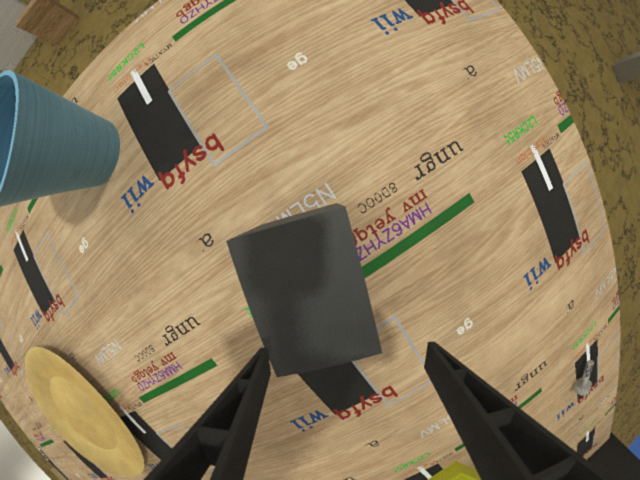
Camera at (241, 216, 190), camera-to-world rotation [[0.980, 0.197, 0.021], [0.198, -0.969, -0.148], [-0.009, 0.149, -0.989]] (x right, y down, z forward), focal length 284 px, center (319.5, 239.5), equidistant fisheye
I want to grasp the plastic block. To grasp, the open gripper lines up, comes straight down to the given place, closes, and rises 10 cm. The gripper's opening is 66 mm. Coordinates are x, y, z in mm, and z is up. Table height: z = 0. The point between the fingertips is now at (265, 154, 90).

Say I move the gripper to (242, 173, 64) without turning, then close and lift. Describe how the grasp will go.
It's held firmly, and lifts cleanly.

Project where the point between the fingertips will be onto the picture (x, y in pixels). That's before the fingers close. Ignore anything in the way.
(305, 287)

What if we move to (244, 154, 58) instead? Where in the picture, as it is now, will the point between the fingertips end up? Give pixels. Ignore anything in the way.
(305, 320)

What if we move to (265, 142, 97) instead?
(343, 393)

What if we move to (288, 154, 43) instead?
(381, 322)
